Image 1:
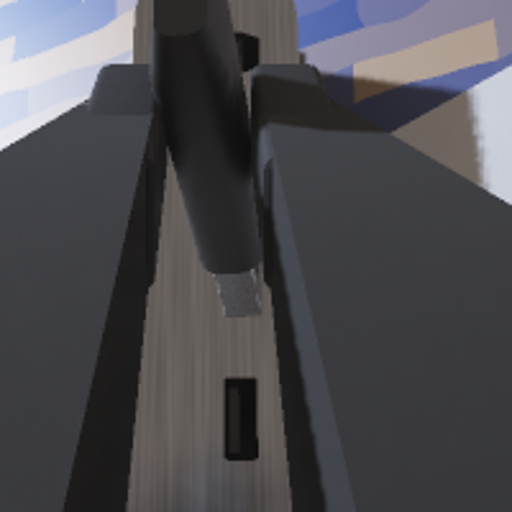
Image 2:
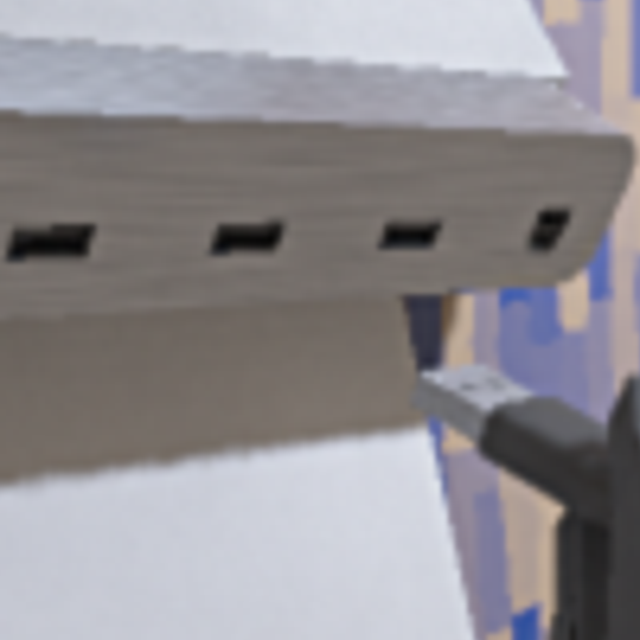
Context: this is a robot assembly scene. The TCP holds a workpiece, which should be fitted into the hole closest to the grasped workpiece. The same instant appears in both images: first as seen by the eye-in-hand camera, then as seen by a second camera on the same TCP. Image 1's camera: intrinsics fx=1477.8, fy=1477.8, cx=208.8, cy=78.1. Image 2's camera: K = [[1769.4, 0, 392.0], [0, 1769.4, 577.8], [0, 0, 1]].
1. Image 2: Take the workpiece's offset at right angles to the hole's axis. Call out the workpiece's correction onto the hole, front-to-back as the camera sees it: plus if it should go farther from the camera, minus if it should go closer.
-2.8 mm

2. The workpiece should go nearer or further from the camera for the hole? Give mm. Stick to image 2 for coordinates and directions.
Nearer, 2.8 mm.

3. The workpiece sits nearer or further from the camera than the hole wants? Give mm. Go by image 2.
Further, 2.8 mm.

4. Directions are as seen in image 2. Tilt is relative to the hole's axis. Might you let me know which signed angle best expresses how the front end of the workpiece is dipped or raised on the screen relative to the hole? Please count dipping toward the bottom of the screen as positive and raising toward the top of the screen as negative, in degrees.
+8°

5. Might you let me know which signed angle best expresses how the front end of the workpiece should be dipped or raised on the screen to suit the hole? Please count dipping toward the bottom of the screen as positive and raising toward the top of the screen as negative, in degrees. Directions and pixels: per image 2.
-8°

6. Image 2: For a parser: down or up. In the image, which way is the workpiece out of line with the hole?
up

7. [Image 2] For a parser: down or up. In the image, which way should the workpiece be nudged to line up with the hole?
down
